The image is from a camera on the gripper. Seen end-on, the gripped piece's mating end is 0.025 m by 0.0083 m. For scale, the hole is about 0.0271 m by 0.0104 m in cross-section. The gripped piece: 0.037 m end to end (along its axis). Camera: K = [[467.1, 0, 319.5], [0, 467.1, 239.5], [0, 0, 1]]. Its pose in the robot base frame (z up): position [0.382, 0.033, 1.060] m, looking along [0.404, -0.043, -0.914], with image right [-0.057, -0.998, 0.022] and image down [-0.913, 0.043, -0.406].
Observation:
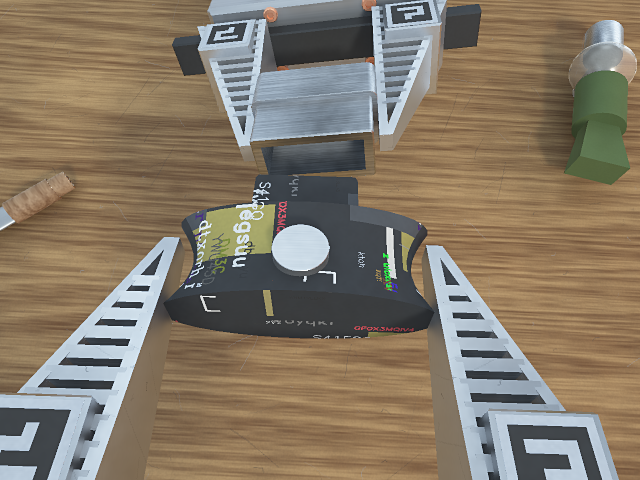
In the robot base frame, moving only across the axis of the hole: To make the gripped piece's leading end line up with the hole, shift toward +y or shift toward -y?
-y
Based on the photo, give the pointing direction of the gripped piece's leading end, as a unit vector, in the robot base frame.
[0.97, -0.09, -0.22]
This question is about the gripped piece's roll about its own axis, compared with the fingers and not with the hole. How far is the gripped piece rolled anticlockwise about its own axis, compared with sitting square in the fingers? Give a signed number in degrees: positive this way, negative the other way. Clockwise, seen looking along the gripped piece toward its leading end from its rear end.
0.0
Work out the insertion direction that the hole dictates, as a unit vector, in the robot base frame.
[0.96, -0.10, -0.26]
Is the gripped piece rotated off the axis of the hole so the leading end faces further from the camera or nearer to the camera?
nearer
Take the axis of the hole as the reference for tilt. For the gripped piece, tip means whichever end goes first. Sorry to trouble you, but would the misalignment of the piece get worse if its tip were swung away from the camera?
No
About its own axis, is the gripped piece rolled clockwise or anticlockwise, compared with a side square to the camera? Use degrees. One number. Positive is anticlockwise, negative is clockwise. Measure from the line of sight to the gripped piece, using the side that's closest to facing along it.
+2.8
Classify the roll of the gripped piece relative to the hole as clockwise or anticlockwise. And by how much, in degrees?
clockwise, 8.4°
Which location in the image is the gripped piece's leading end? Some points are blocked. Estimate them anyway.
(307, 186)
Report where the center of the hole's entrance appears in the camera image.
(314, 158)
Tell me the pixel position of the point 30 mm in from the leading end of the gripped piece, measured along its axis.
(300, 288)
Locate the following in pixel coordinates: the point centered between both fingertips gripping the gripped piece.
(303, 248)
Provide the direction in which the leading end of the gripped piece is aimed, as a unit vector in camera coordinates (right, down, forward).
[0.03, -0.80, 0.60]
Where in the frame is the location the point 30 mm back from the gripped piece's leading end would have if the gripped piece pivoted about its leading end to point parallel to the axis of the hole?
(299, 285)
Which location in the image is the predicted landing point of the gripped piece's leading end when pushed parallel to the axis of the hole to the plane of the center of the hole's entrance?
(309, 158)
